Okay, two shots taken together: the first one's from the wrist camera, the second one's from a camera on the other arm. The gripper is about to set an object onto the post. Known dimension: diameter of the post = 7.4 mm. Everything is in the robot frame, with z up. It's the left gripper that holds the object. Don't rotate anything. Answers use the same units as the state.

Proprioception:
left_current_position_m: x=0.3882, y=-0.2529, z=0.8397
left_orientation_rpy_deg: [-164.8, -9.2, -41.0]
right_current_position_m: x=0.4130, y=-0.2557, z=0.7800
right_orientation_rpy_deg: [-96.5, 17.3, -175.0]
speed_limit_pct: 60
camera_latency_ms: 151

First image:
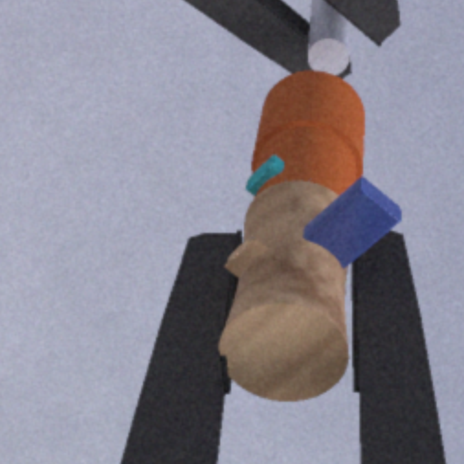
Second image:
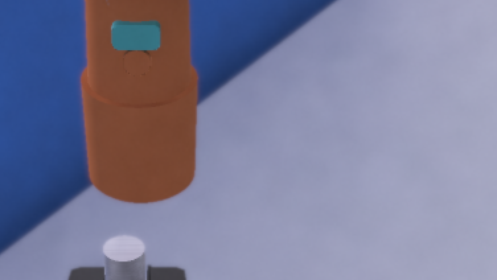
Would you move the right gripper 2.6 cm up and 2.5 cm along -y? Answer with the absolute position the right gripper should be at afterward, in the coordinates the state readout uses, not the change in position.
x=0.4130, y=-0.2807, z=0.8060
